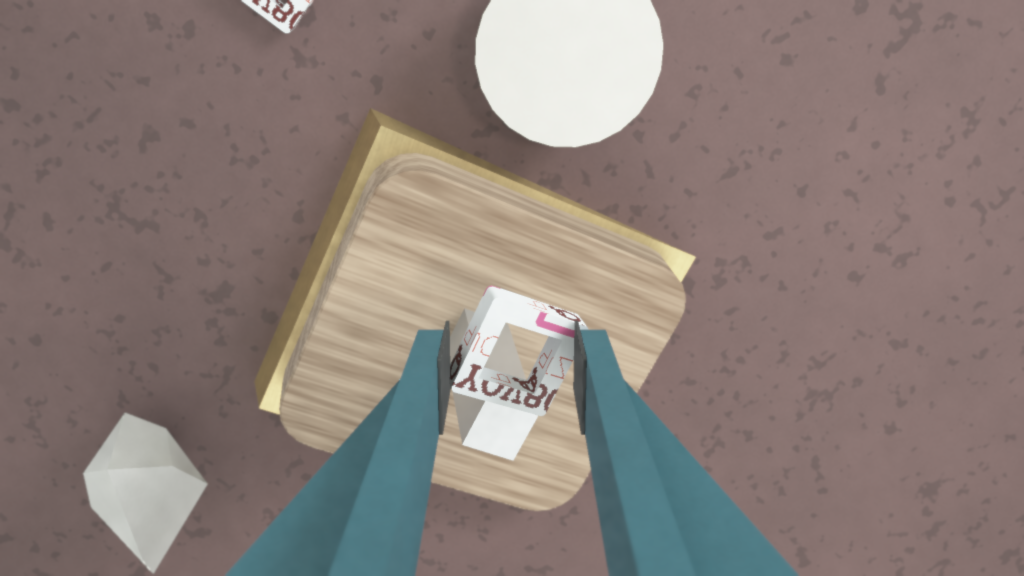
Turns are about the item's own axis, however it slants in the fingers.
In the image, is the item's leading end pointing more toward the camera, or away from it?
away
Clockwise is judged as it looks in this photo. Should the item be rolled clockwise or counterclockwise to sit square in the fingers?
counterclockwise
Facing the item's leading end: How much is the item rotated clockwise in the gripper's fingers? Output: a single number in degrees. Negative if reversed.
-25.7
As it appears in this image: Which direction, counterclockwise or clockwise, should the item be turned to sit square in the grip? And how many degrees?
25.7° counterclockwise
